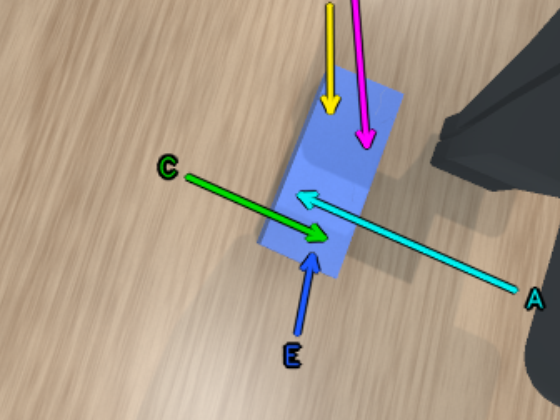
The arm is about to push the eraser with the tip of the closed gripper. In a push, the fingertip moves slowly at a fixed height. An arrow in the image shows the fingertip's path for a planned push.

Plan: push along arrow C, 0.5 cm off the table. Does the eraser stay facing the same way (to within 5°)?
No
